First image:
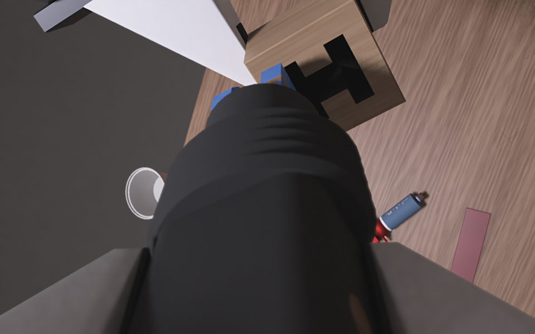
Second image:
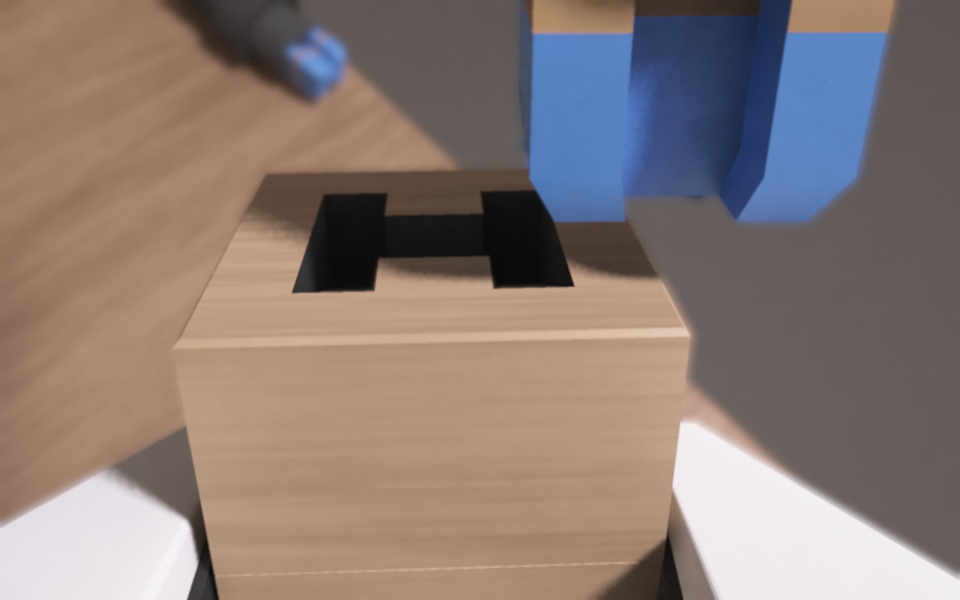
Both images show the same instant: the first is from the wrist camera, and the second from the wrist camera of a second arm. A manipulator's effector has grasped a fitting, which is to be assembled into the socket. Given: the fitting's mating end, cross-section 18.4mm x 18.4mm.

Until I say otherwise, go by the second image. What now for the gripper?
Twist the fitting 3° counterclockwise, as seen from its tail end. Shift the fitting 15.7 mm left and 3.1 mm farther from the camera. Then push it straight in.
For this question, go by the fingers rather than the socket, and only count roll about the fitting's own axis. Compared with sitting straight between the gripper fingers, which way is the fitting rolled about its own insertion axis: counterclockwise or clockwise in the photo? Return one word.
counterclockwise
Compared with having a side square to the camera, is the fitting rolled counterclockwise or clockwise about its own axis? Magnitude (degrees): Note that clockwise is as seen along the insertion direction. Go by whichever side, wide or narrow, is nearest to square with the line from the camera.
12° counterclockwise
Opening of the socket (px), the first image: [326, 83]
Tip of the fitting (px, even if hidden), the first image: [265, 105]
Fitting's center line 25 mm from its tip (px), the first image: [262, 155]
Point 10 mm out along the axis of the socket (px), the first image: [330, 98]
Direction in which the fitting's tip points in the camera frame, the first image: [0.02, -0.53, 0.85]
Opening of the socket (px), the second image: [434, 234]
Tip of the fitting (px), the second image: [657, 179]
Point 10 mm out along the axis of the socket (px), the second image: [430, 102]
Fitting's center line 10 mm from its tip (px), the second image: [672, 26]
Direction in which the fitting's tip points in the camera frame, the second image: [0.01, 0.89, 0.46]
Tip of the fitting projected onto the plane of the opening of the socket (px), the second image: [650, 258]
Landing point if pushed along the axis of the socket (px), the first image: [265, 96]
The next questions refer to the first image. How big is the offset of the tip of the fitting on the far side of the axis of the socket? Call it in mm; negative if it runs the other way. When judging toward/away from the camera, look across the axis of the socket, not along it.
1.9
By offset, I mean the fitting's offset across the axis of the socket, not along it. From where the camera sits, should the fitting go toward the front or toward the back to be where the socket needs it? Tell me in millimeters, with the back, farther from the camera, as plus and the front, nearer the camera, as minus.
-1.9 mm
